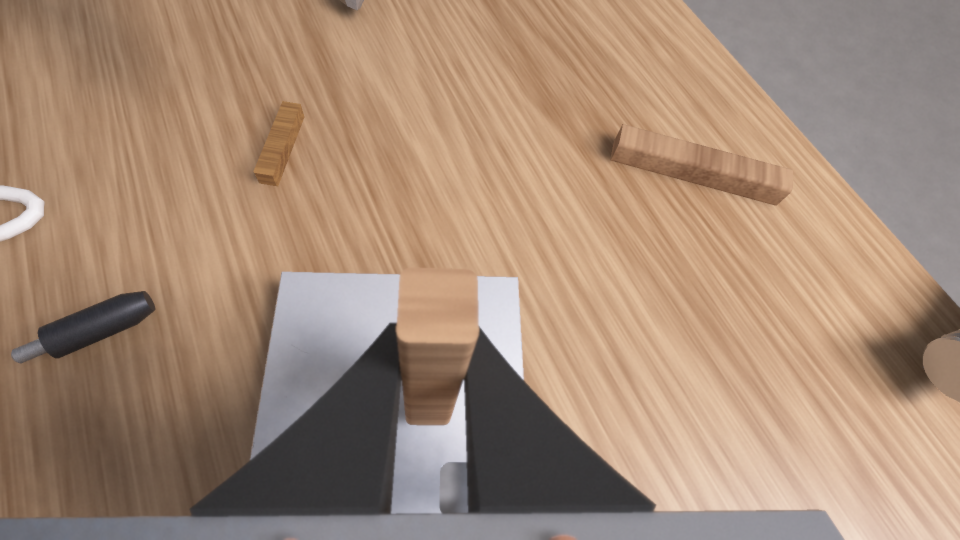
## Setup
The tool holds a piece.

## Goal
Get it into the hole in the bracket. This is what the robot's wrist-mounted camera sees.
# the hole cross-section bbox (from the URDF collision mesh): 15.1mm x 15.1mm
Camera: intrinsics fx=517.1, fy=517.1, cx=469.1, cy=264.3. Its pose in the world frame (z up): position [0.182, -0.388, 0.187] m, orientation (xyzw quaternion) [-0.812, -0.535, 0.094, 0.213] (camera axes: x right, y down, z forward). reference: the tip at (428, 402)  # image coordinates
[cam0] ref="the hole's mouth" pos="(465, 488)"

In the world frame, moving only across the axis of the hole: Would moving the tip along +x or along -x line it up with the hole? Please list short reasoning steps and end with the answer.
Move right ≈ 11.8 mm, along [0.41, 0.91, 0.00]
Move toward the bottom of the picture ≈ 23.2 mm, along [0.91, -0.41, 0.00]
x: 11.8 × 0.41 + 23.2 × 0.91 = 26.0 mm
Answer: +x
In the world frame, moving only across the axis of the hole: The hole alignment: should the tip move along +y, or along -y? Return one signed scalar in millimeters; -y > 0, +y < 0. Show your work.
Move right ≈ 11.8 mm, along [0.41, 0.91, 0.00]
Move toward the bottom of the picture ≈ 23.2 mm, along [0.91, -0.41, 0.00]
y: 11.8 × 0.91 + 23.2 × -0.41 = 1.2 mm
Answer: -1.2
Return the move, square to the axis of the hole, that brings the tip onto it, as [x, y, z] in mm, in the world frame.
[25.9, 1.2, 0.0]
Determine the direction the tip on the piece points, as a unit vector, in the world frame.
[-0.01, -0.02, -1.00]
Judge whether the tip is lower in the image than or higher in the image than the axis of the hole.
higher
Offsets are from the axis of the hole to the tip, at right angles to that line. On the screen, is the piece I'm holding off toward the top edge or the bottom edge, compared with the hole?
top
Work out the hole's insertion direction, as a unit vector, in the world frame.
[0.00, 0.00, -1.00]
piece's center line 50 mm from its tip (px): (433, 353)
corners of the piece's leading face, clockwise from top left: (407, 380), (450, 380), (450, 425), (405, 425)
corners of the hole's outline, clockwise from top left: (440, 462), (489, 461), (490, 516), (439, 517)
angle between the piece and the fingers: 59°
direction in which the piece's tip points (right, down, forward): [-0.09, 0.45, 0.89]
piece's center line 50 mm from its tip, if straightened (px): (429, 353)
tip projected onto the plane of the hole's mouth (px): (428, 409)
